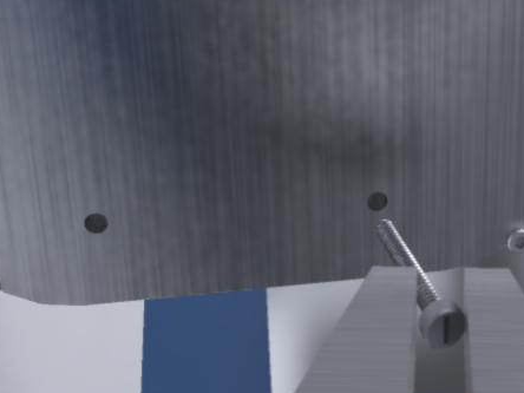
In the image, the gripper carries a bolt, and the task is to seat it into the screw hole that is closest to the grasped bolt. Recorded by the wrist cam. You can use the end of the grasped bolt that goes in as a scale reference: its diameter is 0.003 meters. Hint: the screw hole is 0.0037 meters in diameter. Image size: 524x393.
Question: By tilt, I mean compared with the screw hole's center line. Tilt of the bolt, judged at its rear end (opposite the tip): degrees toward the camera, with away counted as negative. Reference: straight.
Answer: -3°
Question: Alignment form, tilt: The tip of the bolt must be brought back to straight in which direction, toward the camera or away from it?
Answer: The tip must be brought back 3° away from the camera.
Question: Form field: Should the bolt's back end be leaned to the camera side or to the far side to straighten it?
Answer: The back end should be leaned 3° to the camera side.
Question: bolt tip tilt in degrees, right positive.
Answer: -11
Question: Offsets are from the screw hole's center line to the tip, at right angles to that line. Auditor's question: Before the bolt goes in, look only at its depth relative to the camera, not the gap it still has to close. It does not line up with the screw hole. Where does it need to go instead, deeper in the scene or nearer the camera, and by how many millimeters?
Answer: Deeper in the scene, 1.1 mm
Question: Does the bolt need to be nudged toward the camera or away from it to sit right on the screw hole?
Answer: Away from it
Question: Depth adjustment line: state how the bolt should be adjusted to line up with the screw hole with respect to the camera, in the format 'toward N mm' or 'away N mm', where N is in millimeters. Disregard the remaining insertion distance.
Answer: away 1.1 mm
